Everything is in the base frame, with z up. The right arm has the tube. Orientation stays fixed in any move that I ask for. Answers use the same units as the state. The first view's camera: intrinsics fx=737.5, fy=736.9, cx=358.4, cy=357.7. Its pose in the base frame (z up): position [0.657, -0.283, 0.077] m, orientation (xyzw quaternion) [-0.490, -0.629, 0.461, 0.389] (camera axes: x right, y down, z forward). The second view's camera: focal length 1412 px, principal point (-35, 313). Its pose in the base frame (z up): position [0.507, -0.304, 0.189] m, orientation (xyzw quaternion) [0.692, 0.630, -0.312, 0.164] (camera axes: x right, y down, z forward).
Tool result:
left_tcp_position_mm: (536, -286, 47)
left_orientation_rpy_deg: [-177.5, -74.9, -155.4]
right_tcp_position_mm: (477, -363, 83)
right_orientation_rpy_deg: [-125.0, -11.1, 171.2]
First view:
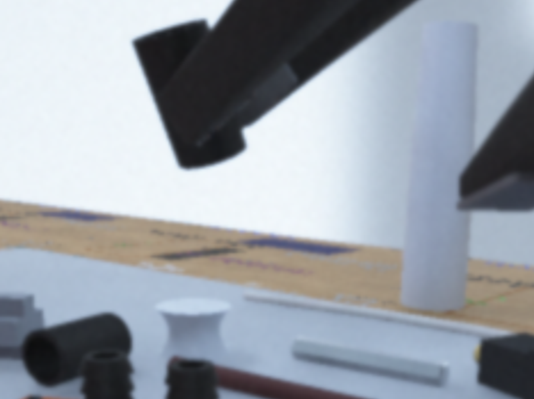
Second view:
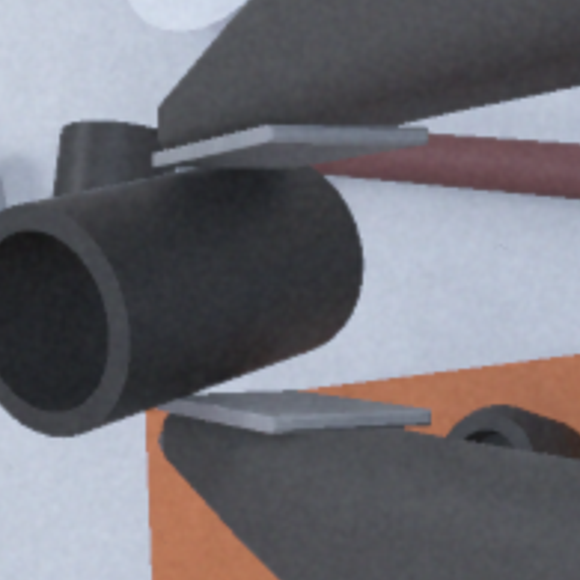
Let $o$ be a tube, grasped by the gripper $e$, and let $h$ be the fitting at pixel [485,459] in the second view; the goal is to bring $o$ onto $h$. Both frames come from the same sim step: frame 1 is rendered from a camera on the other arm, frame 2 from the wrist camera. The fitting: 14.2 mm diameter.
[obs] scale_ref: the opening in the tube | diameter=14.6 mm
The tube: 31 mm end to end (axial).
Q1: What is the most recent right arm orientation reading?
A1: [-125.0, -11.1, 171.2]

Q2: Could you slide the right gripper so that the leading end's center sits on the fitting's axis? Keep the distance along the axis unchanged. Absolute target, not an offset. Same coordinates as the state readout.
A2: (491, -364, 83)
